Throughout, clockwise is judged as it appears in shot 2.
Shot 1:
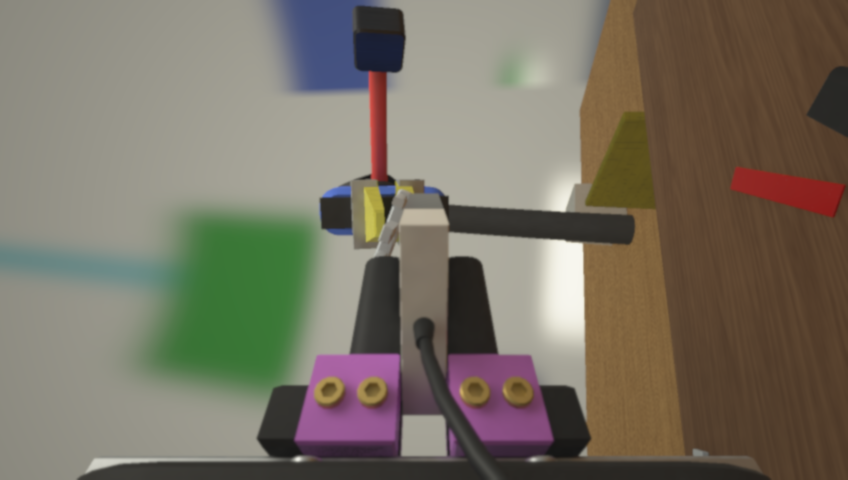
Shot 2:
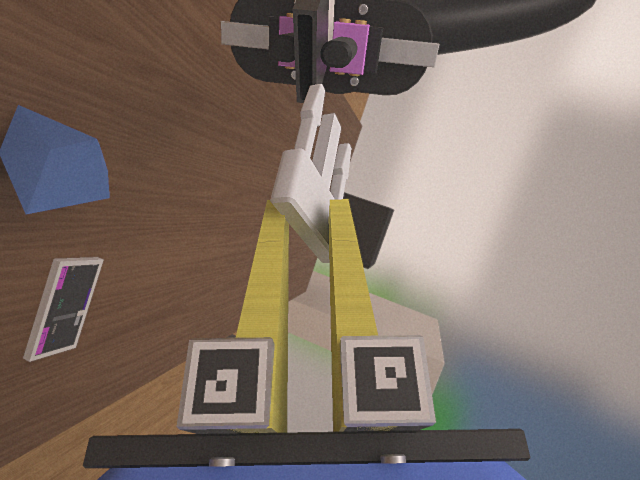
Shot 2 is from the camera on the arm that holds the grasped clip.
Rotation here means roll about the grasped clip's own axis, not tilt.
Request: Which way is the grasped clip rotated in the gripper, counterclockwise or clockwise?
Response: counterclockwise
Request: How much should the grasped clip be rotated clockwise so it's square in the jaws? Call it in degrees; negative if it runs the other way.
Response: 22
